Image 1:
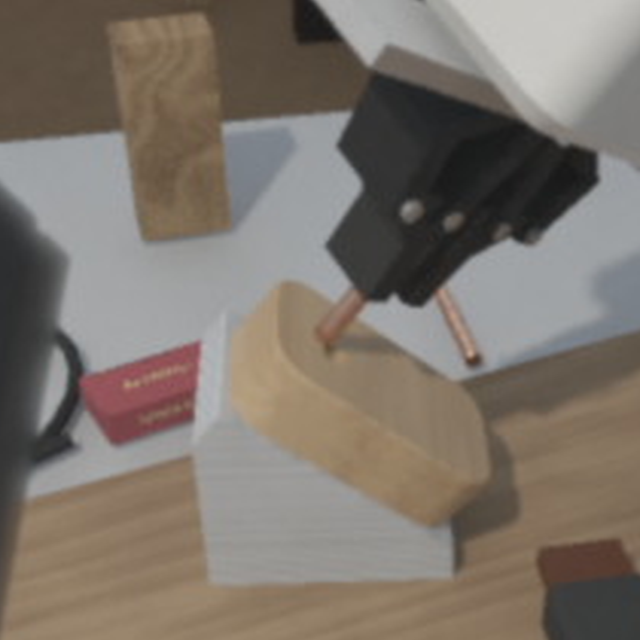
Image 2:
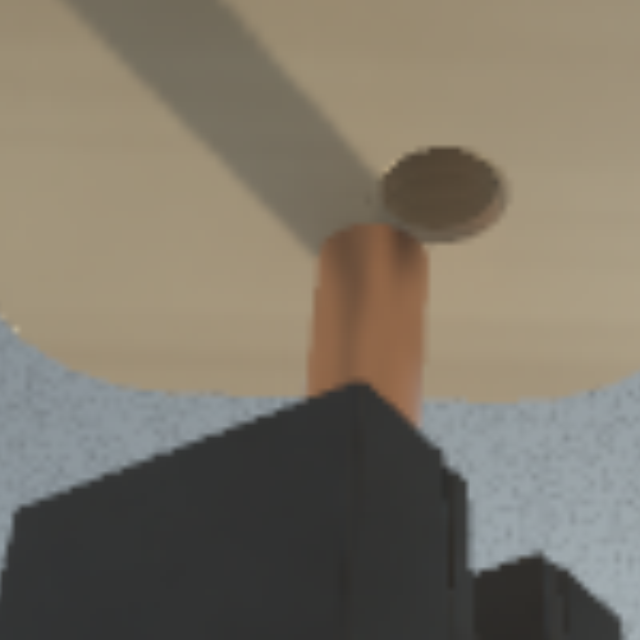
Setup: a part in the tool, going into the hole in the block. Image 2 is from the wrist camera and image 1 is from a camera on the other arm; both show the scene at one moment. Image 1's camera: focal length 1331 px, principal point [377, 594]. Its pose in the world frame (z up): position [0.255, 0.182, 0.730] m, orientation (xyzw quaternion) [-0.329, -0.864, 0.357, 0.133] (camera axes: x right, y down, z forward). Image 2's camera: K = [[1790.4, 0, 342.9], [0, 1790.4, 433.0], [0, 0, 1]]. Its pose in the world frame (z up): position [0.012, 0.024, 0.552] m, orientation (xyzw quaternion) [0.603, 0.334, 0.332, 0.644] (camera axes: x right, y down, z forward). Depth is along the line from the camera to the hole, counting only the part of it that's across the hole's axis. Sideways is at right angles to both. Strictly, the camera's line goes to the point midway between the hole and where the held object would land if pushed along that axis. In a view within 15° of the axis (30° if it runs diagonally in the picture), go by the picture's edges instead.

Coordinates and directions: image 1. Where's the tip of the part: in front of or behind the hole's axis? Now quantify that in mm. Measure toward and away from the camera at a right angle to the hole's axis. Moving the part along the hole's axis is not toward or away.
Behind, 1.0 mm
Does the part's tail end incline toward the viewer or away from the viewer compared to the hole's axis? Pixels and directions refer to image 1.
Away
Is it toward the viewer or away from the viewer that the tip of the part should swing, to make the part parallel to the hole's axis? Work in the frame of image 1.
Away
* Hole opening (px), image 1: [334, 355]
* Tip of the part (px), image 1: [322, 338]
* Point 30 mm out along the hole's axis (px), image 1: [415, 267]
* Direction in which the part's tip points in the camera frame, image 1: [-0.62, 0.64, 0.46]
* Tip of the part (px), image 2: [374, 255]
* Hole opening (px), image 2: [439, 197]
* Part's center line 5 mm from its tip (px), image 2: [368, 330]
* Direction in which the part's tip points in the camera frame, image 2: [0.07, -0.80, 0.60]
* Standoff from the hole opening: 0.4 mm
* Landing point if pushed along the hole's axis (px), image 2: [373, 249]
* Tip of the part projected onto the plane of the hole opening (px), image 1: [321, 339]
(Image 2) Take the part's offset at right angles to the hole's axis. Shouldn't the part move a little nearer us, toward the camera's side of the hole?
Yes
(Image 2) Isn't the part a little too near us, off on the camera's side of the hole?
No
